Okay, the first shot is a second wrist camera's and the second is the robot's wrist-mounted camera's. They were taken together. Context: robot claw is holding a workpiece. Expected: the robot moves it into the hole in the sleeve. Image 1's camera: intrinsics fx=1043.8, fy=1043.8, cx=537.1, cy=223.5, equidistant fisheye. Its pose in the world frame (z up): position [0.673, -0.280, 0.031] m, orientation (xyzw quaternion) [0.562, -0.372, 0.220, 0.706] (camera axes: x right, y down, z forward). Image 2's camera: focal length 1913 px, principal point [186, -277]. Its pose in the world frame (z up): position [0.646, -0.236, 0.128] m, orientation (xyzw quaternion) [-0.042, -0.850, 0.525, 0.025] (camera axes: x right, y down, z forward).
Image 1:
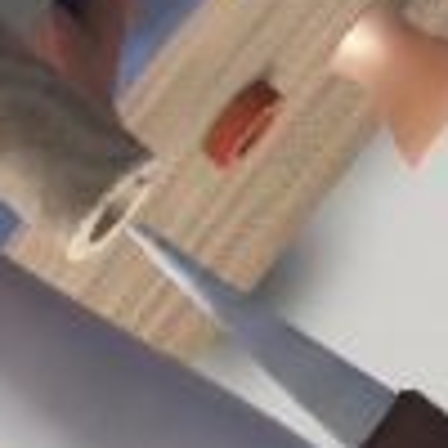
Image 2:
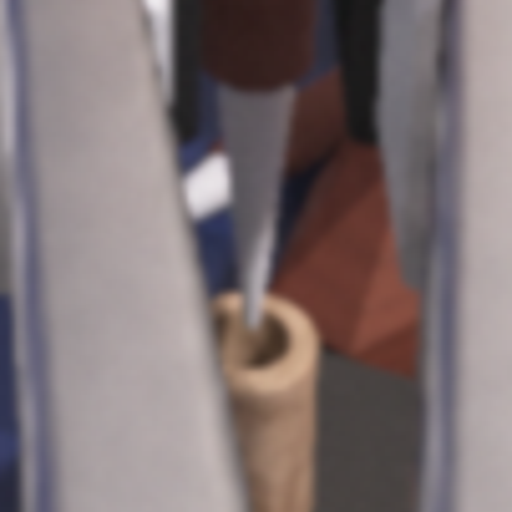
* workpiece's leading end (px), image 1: [129, 223]
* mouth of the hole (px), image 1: [116, 210]
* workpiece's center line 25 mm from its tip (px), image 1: [363, 414]
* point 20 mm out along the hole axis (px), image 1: [302, 365]
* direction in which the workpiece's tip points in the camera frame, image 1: [-0.77, -0.63, -0.09]
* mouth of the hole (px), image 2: [248, 338]
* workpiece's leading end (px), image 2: [251, 322]
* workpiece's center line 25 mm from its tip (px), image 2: [255, 78]
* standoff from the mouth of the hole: 1.5 mm
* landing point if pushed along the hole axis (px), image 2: [251, 335]
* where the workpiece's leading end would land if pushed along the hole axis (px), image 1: [116, 212]
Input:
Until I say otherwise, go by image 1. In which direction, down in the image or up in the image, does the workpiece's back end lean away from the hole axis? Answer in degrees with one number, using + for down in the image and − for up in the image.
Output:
0
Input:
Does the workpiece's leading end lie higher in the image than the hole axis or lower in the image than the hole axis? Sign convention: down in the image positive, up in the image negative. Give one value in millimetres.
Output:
0.1
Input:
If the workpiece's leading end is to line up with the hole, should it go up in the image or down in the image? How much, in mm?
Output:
up, 0.1 mm
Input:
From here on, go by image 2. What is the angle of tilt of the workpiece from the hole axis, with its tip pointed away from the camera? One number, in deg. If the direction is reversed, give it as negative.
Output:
0
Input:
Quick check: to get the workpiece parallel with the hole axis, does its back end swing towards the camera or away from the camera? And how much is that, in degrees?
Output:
0 degrees
